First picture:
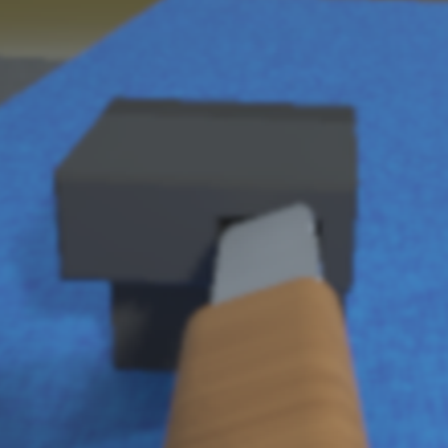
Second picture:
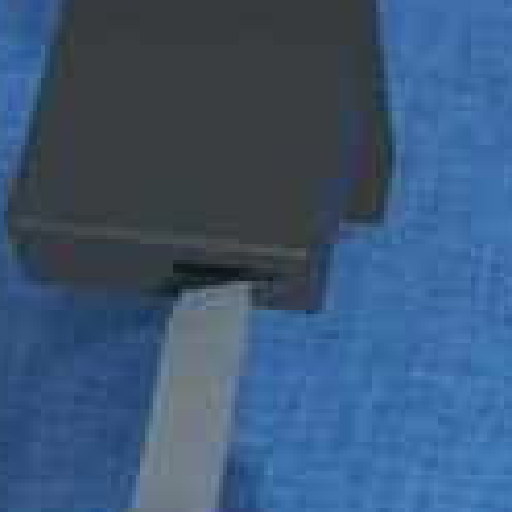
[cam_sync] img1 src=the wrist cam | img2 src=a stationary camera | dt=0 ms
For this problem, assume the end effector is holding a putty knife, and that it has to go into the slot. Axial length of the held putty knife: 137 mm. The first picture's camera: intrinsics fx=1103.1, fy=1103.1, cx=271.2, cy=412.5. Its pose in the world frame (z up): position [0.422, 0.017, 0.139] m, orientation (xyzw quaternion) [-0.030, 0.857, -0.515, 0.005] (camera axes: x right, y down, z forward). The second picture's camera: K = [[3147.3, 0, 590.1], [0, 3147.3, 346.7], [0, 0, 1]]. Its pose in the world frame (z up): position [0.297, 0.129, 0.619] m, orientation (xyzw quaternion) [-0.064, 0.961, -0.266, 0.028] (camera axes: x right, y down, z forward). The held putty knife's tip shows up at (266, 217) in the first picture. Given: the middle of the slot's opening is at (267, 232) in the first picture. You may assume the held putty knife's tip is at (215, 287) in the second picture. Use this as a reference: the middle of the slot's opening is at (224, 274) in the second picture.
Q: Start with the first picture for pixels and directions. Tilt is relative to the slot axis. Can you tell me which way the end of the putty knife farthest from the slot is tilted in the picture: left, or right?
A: Right
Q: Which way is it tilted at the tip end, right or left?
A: left
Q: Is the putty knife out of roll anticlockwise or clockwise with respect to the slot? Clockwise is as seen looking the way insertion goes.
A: anticlockwise
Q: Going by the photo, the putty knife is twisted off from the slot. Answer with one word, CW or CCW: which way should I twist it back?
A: CW
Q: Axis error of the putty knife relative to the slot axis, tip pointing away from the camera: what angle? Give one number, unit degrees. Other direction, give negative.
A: 4
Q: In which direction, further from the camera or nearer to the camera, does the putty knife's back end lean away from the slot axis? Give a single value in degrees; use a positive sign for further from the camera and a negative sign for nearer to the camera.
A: -4
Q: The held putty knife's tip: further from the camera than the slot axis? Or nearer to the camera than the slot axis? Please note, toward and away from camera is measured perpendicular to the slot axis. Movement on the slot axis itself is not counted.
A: nearer
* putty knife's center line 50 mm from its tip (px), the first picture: (266, 292)
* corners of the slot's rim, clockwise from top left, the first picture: (216, 217), (319, 222), (318, 246), (216, 242)
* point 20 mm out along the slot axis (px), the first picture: (261, 264)
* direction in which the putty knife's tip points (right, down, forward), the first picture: [0.00, -0.41, 0.91]
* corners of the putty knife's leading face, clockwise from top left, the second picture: (182, 291), (247, 280), (249, 283), (184, 294)
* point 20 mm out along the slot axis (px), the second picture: (205, 355)
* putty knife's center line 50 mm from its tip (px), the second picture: (177, 490)
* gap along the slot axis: 7 mm
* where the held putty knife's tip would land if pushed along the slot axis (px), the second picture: (221, 260)
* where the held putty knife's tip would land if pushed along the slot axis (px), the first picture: (268, 207)
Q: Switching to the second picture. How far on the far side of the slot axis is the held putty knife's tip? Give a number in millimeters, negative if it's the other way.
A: -5
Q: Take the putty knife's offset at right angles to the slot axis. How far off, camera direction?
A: 5 mm too close to the camera.
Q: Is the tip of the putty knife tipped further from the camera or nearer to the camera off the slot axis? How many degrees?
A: further, 5 deg
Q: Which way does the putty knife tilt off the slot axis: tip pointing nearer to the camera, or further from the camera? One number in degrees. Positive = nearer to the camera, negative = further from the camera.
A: -5
